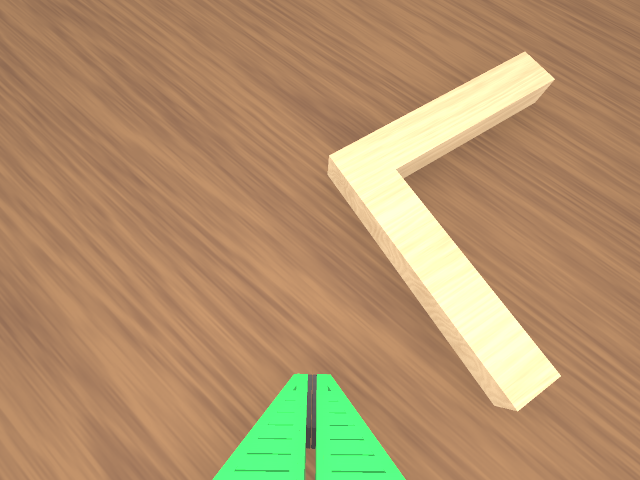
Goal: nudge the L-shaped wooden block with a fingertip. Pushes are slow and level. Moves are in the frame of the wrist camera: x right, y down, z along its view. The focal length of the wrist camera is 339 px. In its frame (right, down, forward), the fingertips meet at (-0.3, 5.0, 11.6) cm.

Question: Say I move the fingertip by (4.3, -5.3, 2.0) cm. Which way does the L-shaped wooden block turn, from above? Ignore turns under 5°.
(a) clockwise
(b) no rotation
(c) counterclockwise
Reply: b
